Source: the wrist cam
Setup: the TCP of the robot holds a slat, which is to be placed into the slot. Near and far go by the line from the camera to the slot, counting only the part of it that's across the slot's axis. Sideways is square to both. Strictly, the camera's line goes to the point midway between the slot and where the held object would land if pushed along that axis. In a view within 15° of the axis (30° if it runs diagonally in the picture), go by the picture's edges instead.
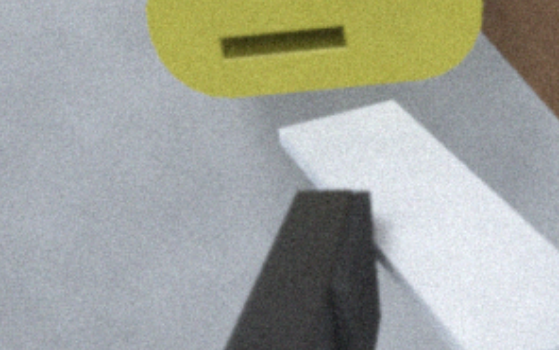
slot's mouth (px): (282, 43)
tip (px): (337, 120)
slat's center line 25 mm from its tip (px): (400, 187)
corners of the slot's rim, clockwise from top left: (219, 39), (342, 26), (346, 47), (224, 59)
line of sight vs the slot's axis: 21 deg
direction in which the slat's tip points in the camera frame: [-0.47, -0.55, 0.69]
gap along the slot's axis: 13 mm
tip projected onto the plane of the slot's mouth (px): (345, 93)
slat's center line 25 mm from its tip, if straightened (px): (316, 185)
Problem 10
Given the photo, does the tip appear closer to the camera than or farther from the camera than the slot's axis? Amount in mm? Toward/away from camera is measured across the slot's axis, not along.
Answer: 4 mm farther
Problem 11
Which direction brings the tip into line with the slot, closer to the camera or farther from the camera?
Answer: closer
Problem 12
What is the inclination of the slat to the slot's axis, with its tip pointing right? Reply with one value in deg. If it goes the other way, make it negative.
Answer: -29
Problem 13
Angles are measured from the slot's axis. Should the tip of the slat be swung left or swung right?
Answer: It should be swung right.
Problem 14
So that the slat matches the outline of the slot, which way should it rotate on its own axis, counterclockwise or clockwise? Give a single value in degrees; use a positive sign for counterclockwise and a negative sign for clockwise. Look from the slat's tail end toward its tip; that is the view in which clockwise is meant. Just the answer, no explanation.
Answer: 4
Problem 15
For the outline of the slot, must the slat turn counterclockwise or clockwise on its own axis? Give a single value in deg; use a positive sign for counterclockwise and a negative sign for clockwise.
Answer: 4
